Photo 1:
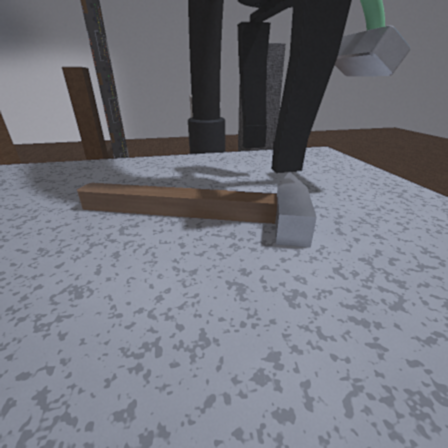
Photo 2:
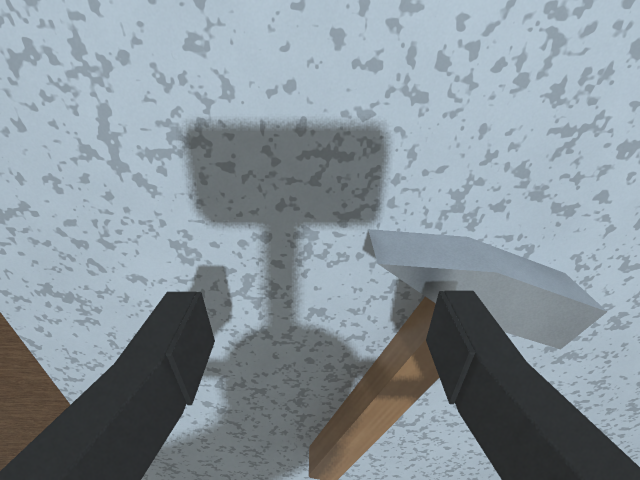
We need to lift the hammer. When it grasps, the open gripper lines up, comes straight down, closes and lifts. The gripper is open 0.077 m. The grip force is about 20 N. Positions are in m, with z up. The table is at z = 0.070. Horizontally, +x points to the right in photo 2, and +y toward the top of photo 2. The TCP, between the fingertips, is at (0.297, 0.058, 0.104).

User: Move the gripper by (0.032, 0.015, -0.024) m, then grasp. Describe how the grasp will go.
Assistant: A finger hits the hammer on the way in.

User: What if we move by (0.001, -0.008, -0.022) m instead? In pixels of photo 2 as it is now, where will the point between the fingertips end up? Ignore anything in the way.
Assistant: (322, 291)

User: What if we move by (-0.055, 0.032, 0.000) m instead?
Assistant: (130, 238)
